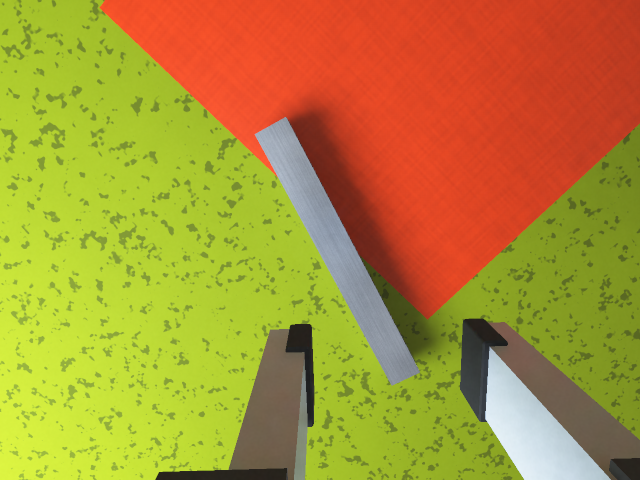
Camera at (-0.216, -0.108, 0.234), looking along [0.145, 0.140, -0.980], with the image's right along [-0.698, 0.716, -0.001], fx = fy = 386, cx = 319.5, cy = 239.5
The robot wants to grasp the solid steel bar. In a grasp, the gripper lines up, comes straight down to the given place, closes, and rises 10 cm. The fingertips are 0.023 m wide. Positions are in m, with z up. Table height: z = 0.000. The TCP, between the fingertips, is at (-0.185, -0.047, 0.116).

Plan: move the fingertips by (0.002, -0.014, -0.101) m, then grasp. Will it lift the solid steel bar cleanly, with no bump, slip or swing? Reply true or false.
true

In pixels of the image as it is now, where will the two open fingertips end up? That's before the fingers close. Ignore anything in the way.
(296, 259) and (380, 257)

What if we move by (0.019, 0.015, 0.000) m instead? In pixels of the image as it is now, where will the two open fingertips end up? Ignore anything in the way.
(307, 424) and (449, 419)

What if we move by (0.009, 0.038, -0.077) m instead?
(354, 344) and (444, 341)

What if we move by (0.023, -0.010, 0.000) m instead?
(244, 384) and (390, 379)

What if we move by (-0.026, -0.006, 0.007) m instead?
(359, 302) and (520, 297)

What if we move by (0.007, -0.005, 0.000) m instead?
(287, 364) and (435, 359)

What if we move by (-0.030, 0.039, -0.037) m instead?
(428, 328) and (543, 325)

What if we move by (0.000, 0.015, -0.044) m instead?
(338, 331) and (447, 328)

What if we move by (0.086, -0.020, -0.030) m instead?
(143, 425) and (256, 422)
